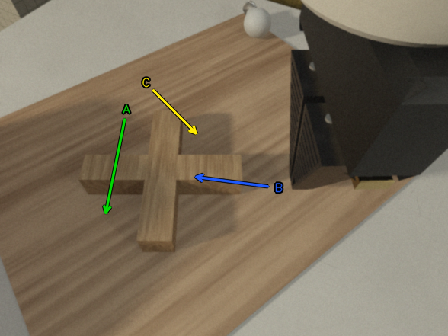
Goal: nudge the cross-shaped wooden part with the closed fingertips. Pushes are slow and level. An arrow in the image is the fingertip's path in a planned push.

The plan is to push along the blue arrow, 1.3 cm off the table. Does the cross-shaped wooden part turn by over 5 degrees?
No.
